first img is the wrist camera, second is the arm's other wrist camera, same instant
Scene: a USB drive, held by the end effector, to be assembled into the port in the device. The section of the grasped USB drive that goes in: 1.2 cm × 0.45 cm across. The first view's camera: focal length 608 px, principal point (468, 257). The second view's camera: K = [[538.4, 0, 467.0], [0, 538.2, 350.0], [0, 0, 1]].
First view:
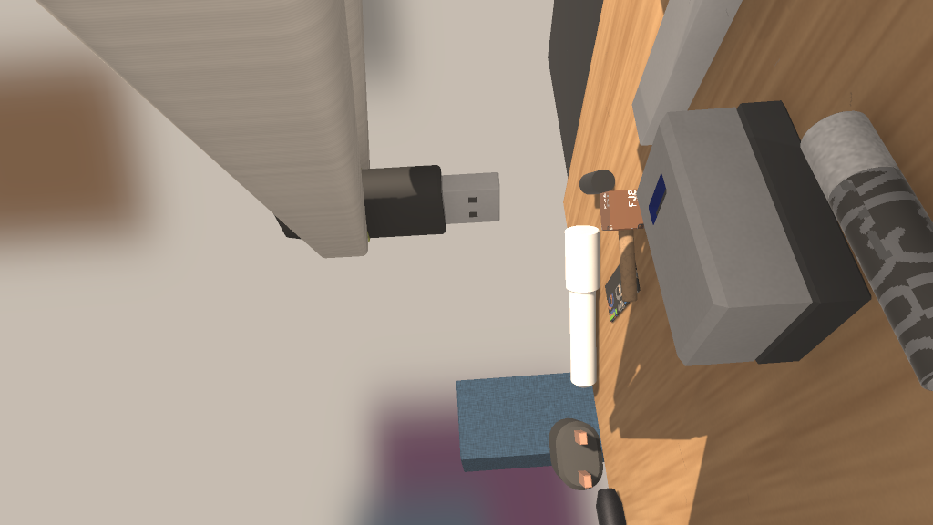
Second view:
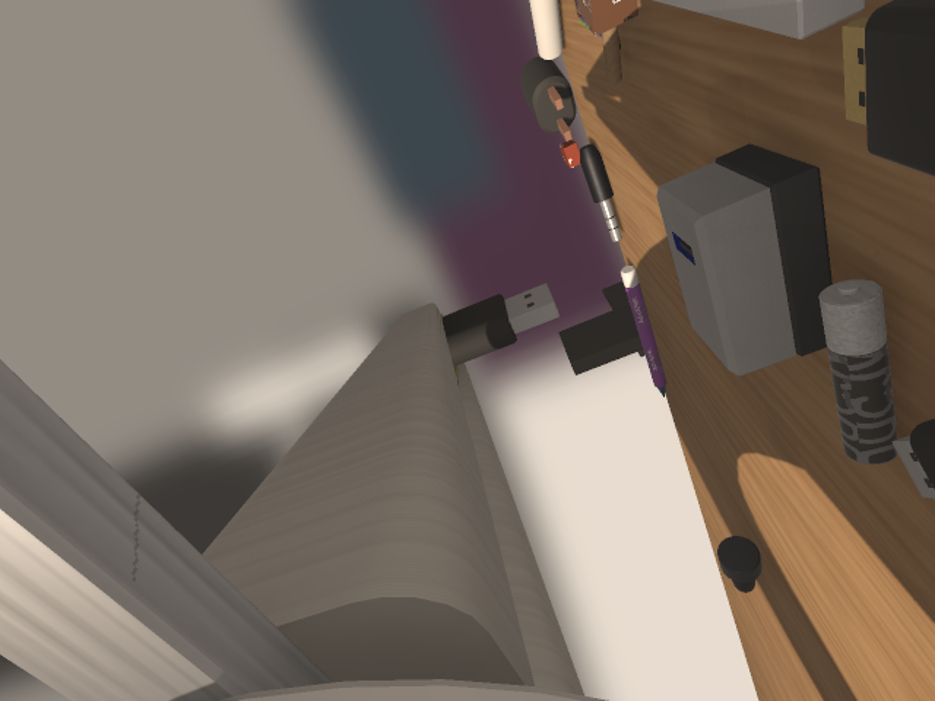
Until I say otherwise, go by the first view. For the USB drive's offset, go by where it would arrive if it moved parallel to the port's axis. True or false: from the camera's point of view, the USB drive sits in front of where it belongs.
True
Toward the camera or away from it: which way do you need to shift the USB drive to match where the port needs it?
Away
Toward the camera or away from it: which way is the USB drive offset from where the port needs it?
Toward
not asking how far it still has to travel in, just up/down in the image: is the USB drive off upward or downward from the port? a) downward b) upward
b
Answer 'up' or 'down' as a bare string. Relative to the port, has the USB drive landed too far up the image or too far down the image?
up
